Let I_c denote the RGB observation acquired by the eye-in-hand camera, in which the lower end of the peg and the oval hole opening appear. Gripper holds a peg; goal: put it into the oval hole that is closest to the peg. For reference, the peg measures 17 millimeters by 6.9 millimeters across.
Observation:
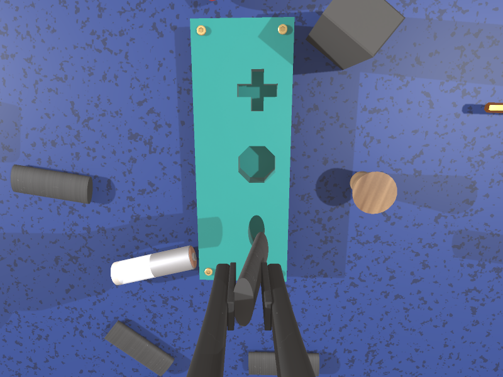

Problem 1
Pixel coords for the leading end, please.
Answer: x=260, y=249
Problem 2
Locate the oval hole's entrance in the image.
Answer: x=256, y=231
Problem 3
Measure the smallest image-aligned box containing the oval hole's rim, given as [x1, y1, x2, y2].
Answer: [248, 215, 264, 247]
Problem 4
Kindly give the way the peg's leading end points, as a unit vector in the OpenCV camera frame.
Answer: [0.17, -0.19, 0.97]
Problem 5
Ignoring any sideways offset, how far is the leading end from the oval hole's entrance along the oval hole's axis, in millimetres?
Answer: 35.0 mm
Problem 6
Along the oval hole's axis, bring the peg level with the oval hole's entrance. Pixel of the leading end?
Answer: x=261, y=223
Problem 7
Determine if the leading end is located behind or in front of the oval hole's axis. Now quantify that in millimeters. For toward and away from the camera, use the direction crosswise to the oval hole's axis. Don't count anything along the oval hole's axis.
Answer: In front, 5.2 mm
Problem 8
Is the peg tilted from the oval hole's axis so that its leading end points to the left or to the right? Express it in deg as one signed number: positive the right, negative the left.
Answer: 7
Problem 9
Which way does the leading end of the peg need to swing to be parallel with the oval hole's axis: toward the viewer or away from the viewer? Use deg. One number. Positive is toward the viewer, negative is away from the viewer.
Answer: 3
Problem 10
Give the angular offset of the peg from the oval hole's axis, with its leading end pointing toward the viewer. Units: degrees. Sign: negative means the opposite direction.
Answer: -3
